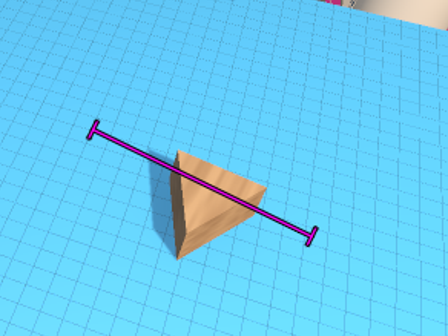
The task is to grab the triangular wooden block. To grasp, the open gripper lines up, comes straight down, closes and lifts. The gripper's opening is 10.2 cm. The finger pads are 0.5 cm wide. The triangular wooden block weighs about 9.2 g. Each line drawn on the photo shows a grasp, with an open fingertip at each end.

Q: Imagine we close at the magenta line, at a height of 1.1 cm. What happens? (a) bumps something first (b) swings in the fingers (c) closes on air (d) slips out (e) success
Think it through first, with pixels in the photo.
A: Open fingertips: (92, 129) and (311, 236)
Way in: clear.
The fingers overlap it by 0.9 cm from their tips.
Width at the pads: 3.6 cm
Once gripped, the pads press on it about 5° from head-on.
Weight: about 9.2 g
Center of mass: (205, 202), 0.9 cm horizontally from the middle of where it's gripped
The pads can hold that.
Answer: e
